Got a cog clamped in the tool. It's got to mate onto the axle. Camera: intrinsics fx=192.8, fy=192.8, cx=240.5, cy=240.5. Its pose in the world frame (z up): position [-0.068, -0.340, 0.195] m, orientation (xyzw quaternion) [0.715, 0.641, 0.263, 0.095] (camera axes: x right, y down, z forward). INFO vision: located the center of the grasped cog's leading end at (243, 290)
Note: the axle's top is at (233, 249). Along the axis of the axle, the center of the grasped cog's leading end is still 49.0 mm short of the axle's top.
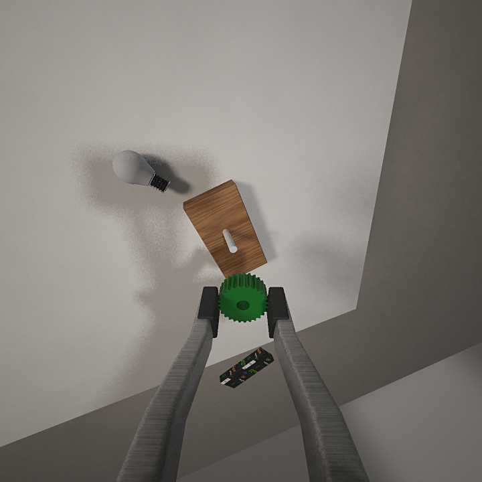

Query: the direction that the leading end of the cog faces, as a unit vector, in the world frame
[0.04, 0.27, -0.96]
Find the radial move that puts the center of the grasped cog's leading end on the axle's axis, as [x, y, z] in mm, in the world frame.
[-1.1, 4.8, 0.0]
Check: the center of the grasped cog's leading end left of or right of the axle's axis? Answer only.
left
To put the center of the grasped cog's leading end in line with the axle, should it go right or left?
right
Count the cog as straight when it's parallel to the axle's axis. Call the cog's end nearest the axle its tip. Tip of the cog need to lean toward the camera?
Yes
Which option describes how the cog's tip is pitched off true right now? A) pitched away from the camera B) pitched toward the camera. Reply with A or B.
A
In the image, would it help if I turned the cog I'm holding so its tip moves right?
No
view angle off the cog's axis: 42°
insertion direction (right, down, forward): [-0.25, -0.47, 0.84]
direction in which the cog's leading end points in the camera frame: [0.01, -0.47, 0.88]
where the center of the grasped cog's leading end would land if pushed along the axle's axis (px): (228, 251)
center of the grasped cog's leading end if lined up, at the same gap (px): (250, 288)
